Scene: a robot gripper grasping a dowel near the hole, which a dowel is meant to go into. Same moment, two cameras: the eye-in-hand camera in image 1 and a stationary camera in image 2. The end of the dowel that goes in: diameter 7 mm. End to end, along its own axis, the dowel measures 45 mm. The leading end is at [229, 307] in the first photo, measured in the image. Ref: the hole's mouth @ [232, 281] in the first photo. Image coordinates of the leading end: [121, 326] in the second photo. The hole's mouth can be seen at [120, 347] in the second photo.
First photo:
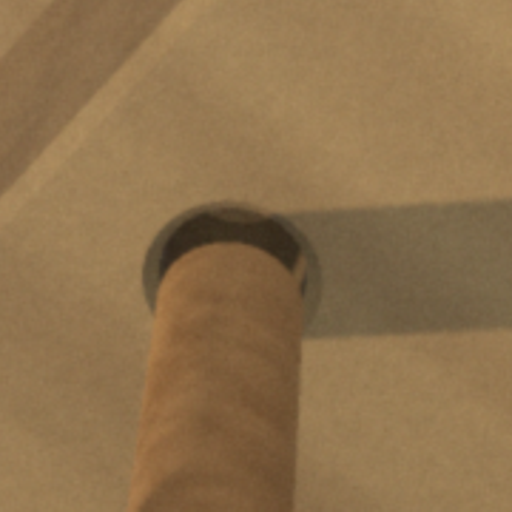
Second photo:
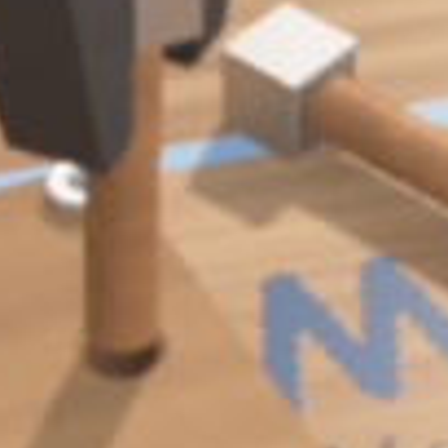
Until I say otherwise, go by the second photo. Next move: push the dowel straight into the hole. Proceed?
Yes. It's lined up and straight, so slide it straight in.
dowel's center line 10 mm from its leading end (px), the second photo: [121, 242]
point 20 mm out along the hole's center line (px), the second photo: [121, 177]
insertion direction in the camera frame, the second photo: [-0.03, 0.76, 0.65]
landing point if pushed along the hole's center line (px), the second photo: [121, 347]
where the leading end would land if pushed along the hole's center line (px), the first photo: [232, 280]
